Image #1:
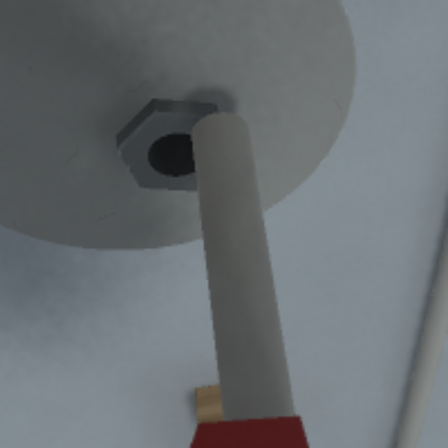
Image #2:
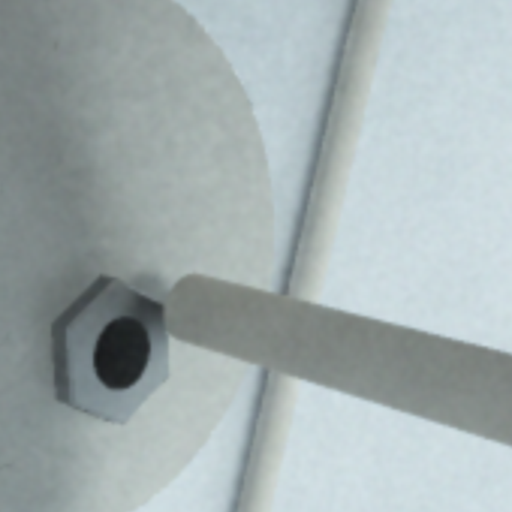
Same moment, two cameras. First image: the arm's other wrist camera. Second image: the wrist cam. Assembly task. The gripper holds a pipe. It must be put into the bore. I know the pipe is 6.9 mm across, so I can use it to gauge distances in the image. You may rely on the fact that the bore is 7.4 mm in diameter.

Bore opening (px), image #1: [177, 155]
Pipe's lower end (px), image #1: [220, 132]
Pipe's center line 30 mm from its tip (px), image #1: [250, 349]
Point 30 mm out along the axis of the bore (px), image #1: [196, 354]
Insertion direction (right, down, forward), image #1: [-0.11, -0.71, 0.70]
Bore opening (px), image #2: [122, 353]
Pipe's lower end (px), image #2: [189, 307]
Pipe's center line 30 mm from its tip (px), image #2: [443, 380]
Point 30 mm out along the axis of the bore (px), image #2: [367, 412]
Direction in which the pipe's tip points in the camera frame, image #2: [-0.59, -0.29, 0.76]
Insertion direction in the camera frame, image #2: [-0.60, -0.22, 0.77]
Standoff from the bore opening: 2.7 mm
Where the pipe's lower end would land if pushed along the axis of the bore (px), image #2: [171, 304]
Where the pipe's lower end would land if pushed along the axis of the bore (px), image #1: [218, 117]
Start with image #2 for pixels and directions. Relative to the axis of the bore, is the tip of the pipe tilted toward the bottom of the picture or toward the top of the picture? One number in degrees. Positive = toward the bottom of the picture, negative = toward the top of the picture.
-4
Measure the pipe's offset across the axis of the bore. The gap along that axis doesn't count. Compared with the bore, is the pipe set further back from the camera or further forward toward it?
Further back
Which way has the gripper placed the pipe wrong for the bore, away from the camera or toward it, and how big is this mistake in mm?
Away from the camera, 5.1 mm.
